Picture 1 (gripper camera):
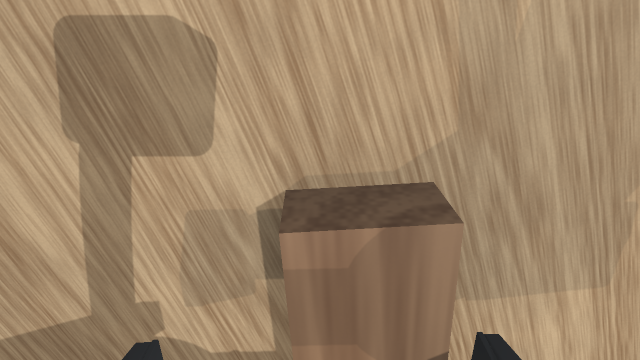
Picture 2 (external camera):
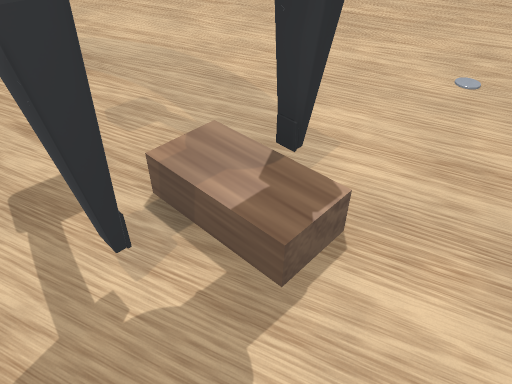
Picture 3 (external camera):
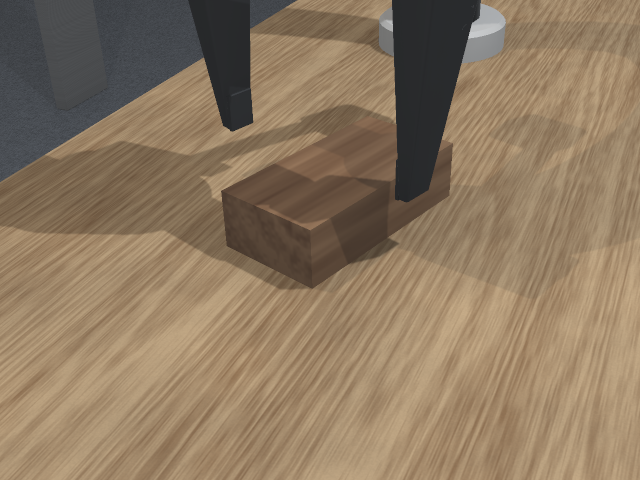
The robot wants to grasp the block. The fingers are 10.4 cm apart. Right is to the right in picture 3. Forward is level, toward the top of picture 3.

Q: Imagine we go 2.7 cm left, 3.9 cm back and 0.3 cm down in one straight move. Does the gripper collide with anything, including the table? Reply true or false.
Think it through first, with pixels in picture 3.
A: Path of the gripper's tip: (317, 158) to (255, 207)
Height above the table: 2.6 cm to 2.2 cm
Nothing is in the way.
Answer: false
